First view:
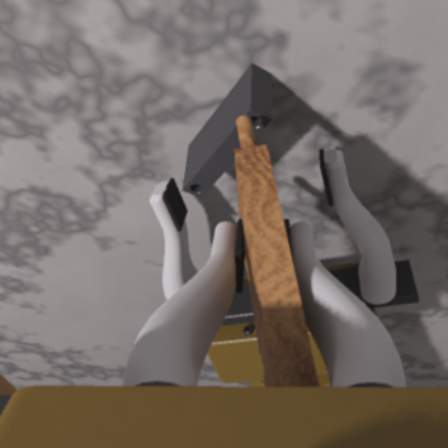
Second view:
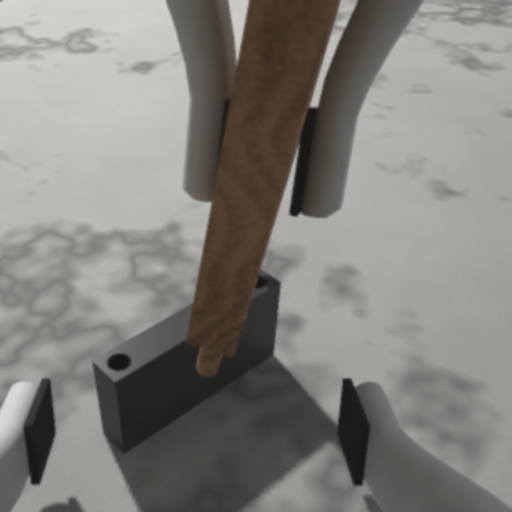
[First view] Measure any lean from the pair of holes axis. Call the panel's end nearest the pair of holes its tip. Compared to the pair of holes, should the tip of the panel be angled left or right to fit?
Right.
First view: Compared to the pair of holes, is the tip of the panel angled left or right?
Left.
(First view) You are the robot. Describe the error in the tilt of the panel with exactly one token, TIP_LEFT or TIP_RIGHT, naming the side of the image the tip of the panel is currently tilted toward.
TIP_LEFT
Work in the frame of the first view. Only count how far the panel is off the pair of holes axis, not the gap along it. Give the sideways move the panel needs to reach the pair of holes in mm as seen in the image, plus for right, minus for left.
-7.5 mm
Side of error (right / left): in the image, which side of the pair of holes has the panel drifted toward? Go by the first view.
Right
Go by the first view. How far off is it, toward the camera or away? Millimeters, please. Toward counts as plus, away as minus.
+5.5 mm
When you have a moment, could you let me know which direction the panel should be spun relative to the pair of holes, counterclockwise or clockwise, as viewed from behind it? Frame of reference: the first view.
Clockwise
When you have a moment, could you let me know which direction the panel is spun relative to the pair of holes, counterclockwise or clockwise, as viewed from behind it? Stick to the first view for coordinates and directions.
Counterclockwise
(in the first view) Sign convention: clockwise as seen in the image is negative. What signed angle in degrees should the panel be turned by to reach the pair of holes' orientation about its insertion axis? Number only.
-34
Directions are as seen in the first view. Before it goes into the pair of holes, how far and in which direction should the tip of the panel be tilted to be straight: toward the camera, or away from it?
8° away from the camera
